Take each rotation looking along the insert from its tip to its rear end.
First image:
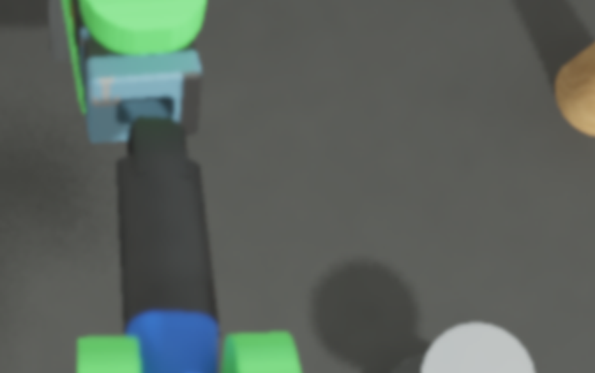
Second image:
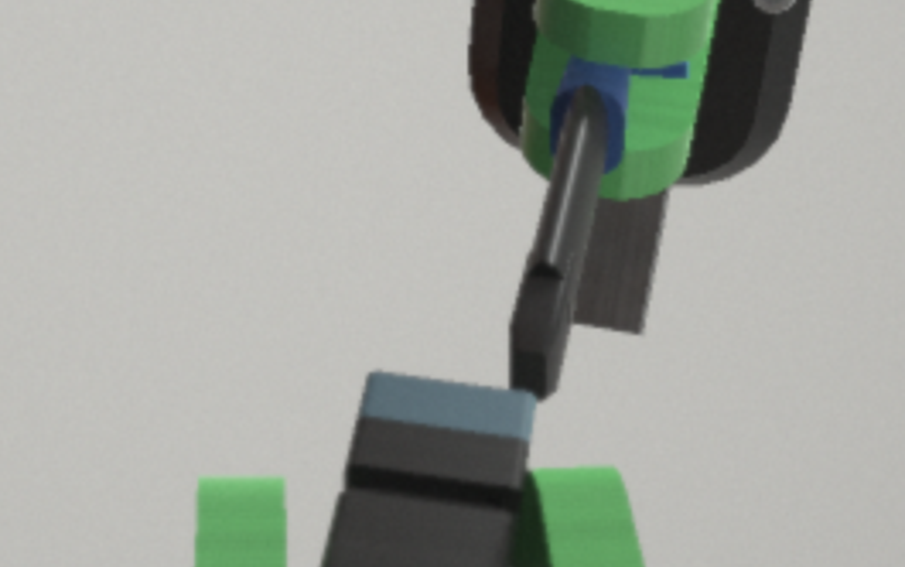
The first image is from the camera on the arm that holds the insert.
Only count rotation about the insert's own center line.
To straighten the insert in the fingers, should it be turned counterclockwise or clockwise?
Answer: Clockwise
